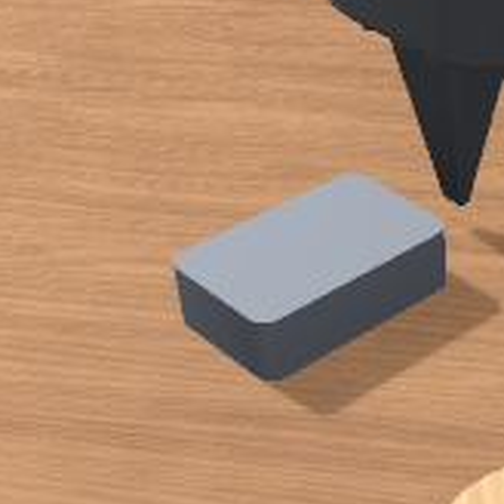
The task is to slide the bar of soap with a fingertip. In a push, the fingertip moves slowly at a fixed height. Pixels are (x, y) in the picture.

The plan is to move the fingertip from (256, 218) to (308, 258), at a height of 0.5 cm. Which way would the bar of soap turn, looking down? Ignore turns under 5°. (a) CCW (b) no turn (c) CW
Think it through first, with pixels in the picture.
In the picture, it goes mostly right.
The center of mass is at (314, 271). Projected to the push's height, it's at (315, 286).
The push's line passes above the center of mass.
Pushing right, above the center of mass, turns it clockwise.
Answer: c
